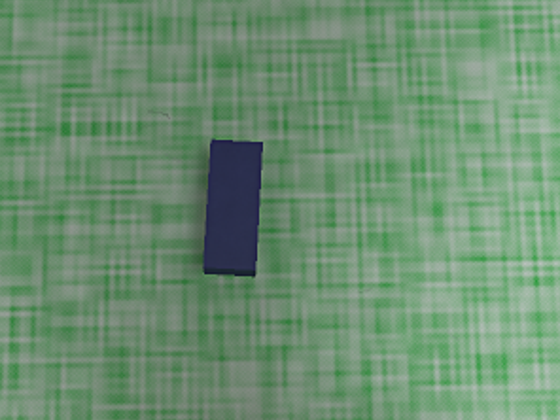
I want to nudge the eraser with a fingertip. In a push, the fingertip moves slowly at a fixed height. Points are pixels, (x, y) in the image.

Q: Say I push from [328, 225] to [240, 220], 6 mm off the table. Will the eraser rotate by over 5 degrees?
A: Yes
